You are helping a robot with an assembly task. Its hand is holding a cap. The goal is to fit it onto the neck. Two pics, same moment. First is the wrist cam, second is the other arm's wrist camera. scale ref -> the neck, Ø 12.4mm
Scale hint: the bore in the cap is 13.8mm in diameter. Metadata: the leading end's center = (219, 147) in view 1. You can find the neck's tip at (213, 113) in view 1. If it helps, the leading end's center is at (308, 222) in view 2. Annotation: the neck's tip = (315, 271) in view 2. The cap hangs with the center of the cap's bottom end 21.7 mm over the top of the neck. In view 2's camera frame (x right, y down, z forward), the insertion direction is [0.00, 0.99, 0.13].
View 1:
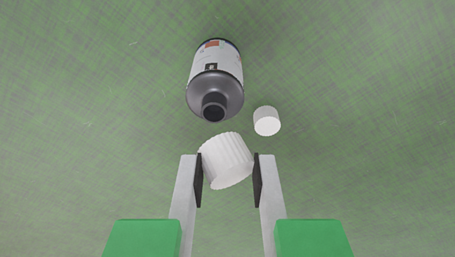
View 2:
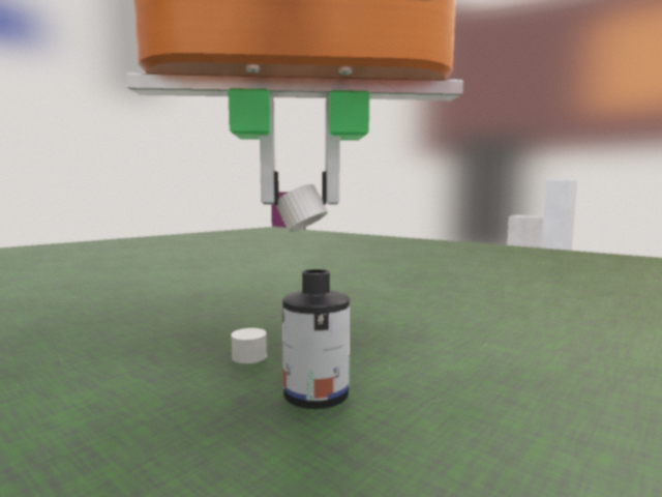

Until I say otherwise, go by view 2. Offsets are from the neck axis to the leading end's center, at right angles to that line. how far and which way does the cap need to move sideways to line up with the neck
3 mm right
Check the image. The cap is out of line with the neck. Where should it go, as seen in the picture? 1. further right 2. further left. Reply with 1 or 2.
1
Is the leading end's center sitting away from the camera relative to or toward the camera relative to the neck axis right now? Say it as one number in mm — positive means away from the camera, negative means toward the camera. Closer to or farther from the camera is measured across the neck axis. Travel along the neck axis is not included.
0
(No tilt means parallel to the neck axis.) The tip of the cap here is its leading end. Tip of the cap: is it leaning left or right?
Right.
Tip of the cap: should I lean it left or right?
Left.
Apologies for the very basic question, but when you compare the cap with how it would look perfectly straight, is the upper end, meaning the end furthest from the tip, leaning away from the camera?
Yes
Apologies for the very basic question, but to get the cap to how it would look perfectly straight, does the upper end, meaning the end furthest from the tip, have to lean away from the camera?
No
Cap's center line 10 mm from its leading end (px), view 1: (230, 168)
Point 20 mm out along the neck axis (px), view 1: (211, 144)
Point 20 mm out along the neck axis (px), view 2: (315, 226)
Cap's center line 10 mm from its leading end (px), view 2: (298, 201)
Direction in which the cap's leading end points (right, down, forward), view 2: [0.44, 0.89, -0.10]
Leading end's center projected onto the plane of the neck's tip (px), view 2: (308, 271)
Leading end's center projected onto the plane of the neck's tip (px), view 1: (220, 113)
